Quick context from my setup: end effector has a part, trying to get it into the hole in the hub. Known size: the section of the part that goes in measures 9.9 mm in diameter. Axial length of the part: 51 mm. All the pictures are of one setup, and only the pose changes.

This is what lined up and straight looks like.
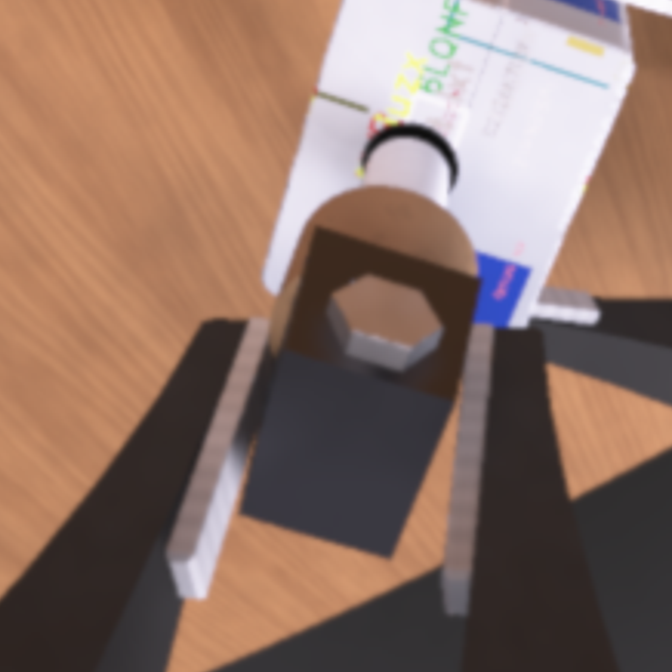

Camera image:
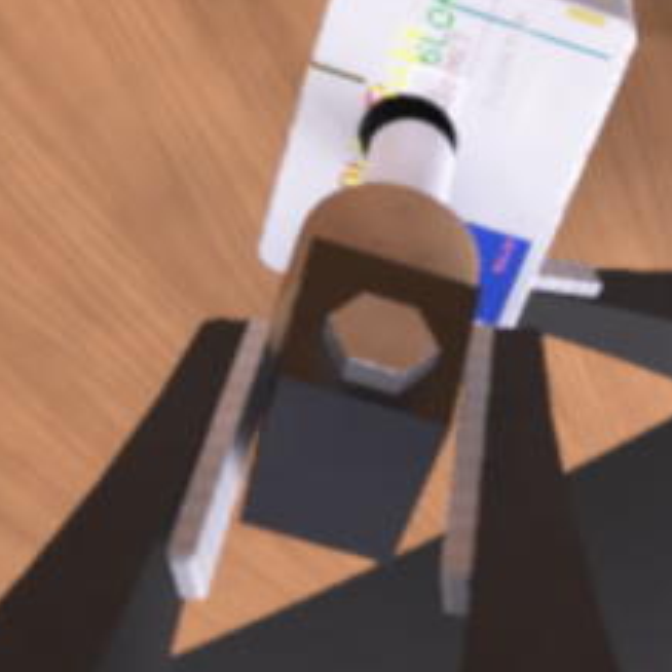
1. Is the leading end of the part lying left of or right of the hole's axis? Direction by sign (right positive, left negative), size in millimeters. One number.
0.9
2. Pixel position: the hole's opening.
(407, 138)
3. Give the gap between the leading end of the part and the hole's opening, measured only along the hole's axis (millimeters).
1.5

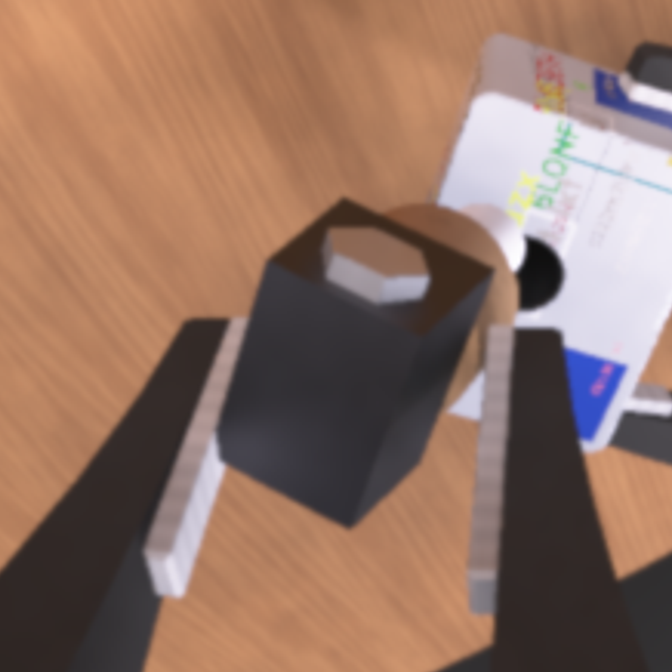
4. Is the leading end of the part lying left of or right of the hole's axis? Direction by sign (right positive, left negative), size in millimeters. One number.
-4.8
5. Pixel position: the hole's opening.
(519, 274)
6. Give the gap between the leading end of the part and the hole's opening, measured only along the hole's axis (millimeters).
9.7

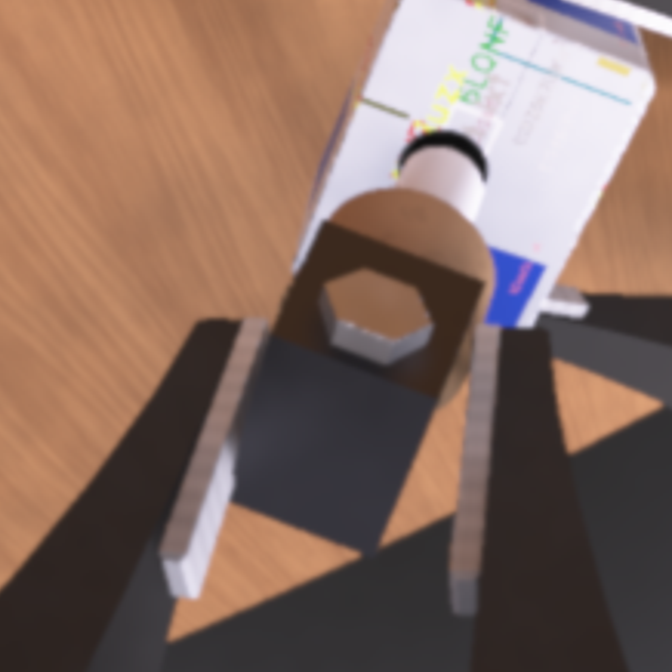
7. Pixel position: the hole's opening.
(442, 169)
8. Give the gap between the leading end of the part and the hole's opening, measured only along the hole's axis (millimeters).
12.7

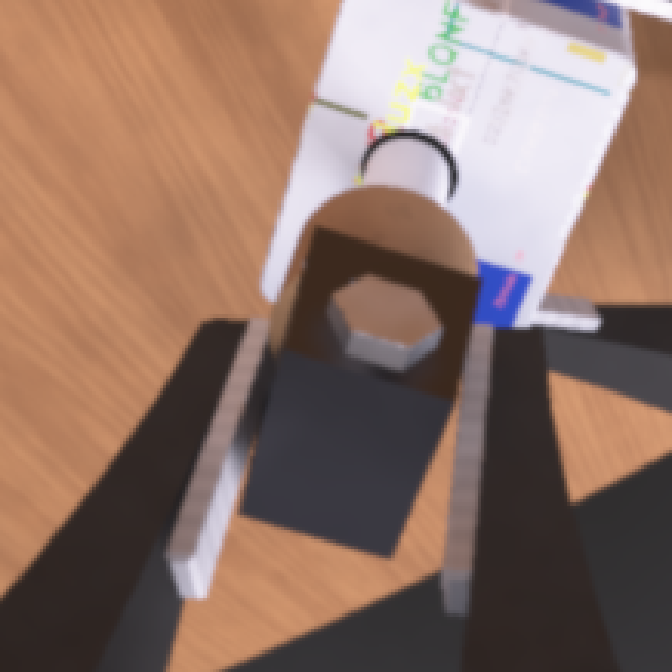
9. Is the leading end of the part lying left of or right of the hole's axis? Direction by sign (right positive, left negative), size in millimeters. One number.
-0.1
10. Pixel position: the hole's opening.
(409, 173)
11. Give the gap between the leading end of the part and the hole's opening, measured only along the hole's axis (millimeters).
0.2

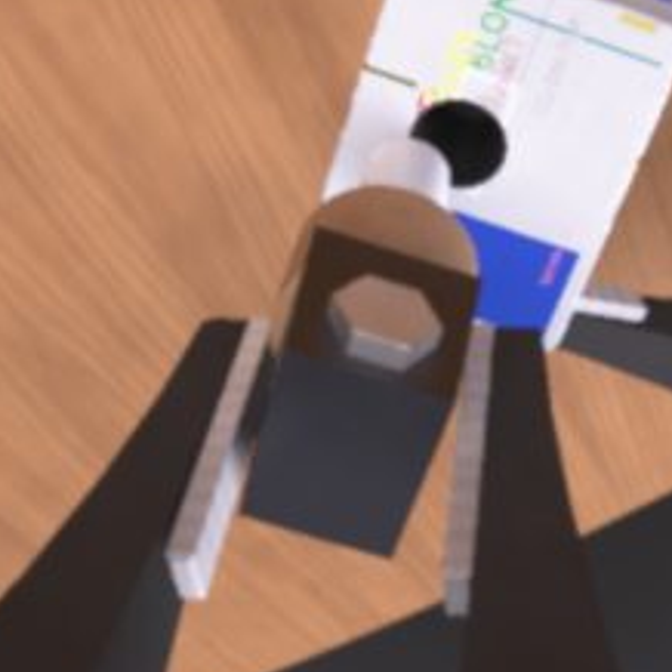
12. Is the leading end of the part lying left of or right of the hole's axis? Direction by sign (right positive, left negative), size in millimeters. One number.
-4.5
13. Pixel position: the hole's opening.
(458, 144)
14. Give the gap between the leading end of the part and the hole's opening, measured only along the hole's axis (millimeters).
1.8

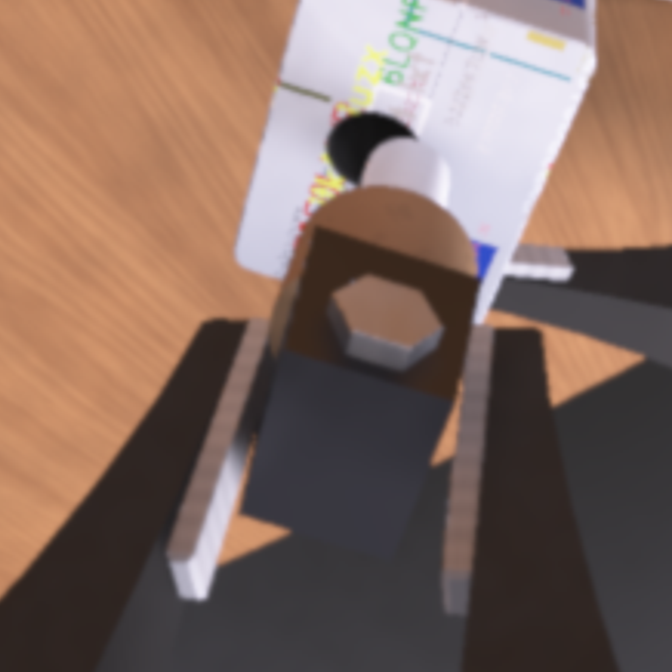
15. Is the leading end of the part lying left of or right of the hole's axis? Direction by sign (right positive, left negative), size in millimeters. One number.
4.6
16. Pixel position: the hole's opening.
(373, 152)
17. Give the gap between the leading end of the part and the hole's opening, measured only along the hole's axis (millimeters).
2.9

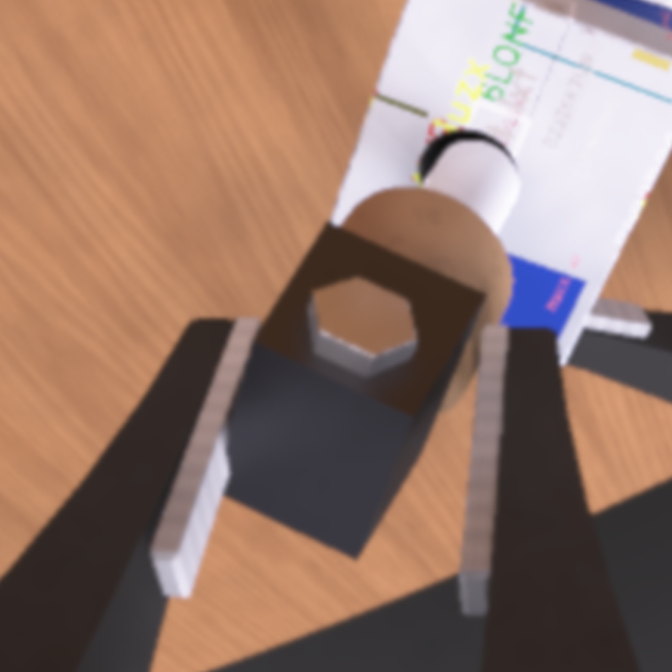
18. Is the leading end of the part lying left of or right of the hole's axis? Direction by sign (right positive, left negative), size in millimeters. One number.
1.4
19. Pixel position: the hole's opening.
(467, 173)
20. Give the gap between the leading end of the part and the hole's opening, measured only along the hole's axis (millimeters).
1.0
